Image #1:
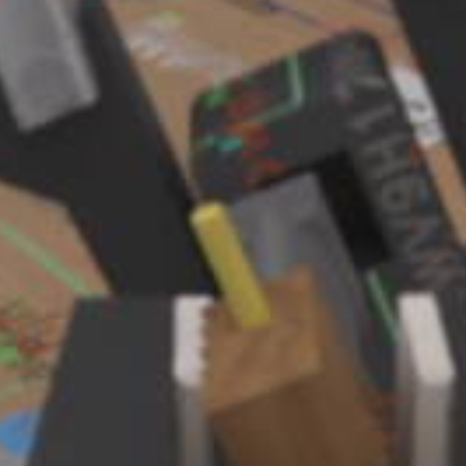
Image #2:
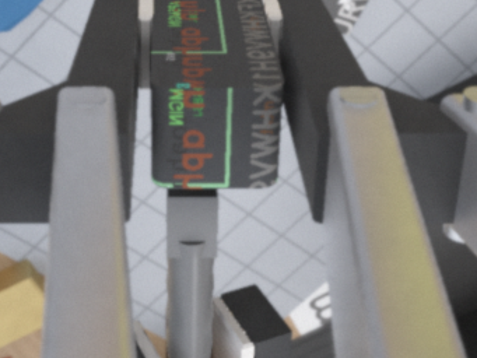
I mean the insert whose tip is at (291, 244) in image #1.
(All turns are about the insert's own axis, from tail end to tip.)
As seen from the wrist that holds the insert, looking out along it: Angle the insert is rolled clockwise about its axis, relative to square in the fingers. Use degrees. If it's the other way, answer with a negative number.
-23
